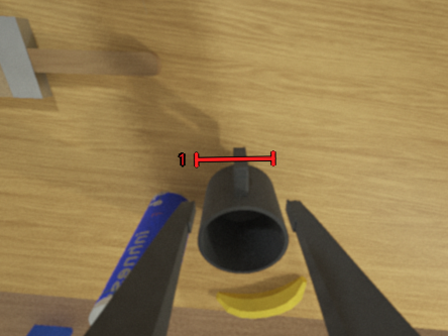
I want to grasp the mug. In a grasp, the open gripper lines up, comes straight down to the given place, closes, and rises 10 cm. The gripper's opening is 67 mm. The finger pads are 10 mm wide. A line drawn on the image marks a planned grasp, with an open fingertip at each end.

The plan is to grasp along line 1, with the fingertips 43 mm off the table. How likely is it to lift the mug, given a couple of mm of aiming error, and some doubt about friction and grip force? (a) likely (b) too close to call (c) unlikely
a
